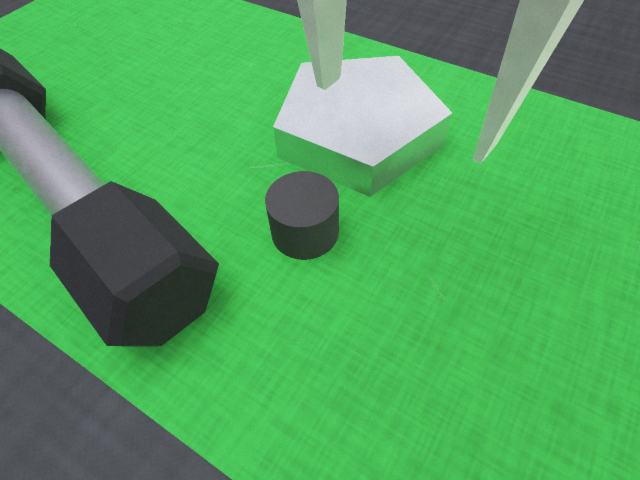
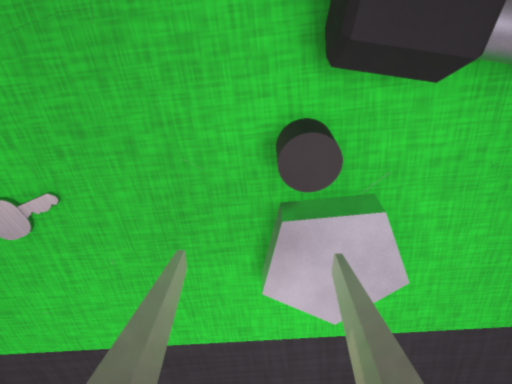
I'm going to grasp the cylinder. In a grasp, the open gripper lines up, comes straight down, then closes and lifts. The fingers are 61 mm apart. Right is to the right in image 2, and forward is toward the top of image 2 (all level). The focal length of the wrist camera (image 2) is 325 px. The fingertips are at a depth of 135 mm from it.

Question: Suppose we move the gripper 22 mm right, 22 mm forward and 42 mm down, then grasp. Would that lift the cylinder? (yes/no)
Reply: yes

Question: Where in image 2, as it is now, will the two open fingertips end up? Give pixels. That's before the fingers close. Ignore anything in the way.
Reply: [243, 168] and [367, 170]

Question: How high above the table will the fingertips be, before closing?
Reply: 12 mm
